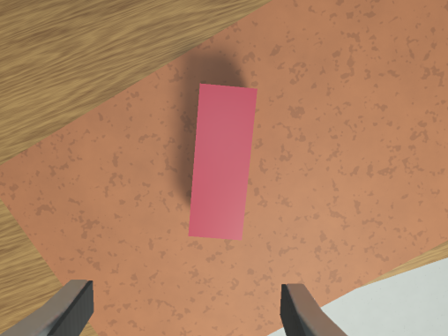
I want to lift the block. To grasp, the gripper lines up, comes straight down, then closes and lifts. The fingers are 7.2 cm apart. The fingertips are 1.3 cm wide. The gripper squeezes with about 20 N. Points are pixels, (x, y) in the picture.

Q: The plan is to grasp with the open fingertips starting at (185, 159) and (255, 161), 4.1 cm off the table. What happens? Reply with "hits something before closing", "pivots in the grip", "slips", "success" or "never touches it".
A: success
